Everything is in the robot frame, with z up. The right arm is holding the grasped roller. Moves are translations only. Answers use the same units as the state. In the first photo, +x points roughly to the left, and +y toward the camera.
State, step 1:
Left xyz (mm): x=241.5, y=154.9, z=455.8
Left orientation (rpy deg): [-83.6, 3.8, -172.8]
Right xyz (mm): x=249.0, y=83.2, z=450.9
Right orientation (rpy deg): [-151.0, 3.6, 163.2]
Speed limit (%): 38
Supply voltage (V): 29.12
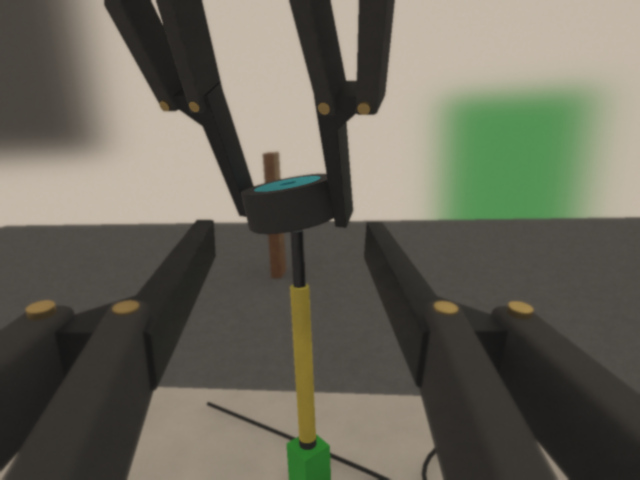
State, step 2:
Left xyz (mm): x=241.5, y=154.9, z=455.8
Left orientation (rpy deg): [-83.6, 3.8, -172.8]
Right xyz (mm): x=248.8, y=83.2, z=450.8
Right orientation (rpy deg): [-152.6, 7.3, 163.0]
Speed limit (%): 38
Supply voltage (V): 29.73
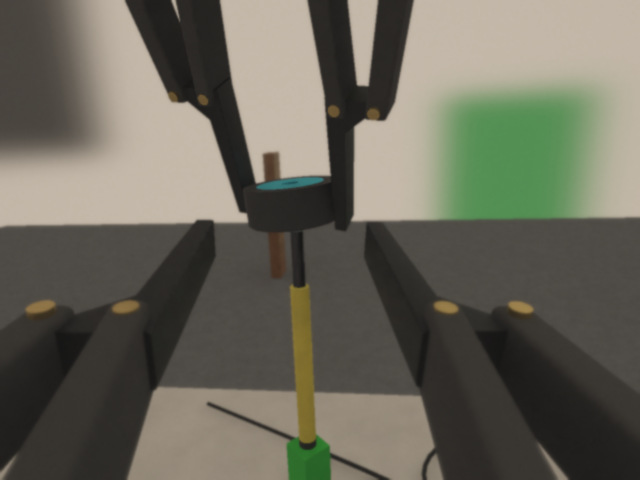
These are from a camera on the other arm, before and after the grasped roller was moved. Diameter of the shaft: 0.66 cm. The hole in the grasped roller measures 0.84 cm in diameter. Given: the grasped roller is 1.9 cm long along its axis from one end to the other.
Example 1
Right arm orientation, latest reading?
[-152.6, 7.3, 163.0]
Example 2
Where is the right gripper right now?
x=248.8, y=83.2, z=450.8
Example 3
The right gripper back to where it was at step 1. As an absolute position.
x=249.0, y=83.2, z=450.9
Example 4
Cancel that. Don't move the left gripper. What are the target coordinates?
x=241.5, y=154.9, z=455.8
